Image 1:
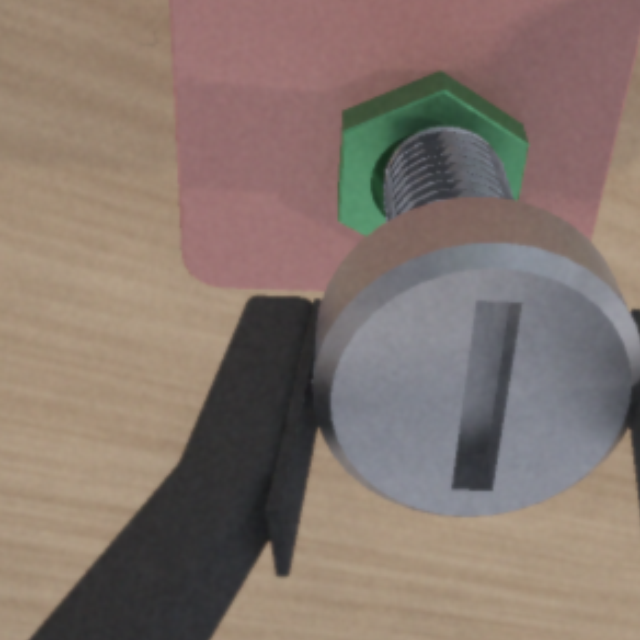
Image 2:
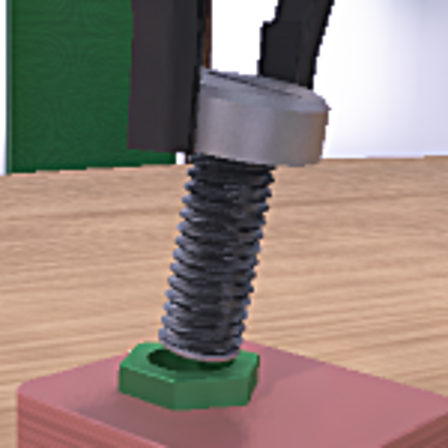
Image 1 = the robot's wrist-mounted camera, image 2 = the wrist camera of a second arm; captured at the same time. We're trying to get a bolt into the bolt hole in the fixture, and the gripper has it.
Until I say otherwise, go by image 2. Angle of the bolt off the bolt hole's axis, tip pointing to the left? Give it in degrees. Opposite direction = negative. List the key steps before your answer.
Tip at (199,346)
50 mm back along its center line: (237,136)
If it were straight, that would be at (206,131)
The difference has a component of 30.9 px to the right
At about 4.53 px/mm, that's 30.9 / 4.53 = 6.8 mm
Its back end leans asin(6.8 / 50) = 8° that way, so its tip points to the left
Answer: +8

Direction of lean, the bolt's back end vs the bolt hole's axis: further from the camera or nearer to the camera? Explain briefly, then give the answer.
If it were straight, the bolt would be seen about 73° from end-on
It's seen about 69° from end-on
Its back end leans 73 - 69 = 4° nearer to the camera, so its tip points further from the camera
Answer: Nearer

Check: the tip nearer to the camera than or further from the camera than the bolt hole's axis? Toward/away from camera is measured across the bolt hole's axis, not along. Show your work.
Image 2: tip at (199,346), bolt hole at (190,358)
Image 1: tip at (444,180), bolt hole at (432,184)
Let g be the gap along the axis, d the offset away from image 2's camera, and s the offset to the right in image 2
s ≈ 1.8 mm
In image 2 it looks 2.9 mm out along the axis: 0.95 g + 0.3 d = 2.9
In image 1 it looks 2.0 mm across the axis (right is positive): -0.89 d - 0.46 s = 2.0
Solving: g = 4.1 mm, d = -3.2 mm
Answer: Nearer
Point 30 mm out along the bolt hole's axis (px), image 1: (449,295)
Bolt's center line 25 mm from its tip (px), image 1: (457,250)
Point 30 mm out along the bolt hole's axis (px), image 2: (195,233)
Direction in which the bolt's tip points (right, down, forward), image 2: [-0.14, 0.92, 0.38]
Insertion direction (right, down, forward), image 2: [-0.01, 0.95, 0.30]
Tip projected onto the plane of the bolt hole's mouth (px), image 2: (198,363)
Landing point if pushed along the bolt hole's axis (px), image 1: (442,167)

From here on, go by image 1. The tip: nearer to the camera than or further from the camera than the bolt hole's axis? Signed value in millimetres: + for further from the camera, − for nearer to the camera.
-3.1

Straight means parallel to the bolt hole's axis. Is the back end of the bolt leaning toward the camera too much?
Yes

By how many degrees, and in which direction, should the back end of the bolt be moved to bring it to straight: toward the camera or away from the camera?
9°, away from the camera
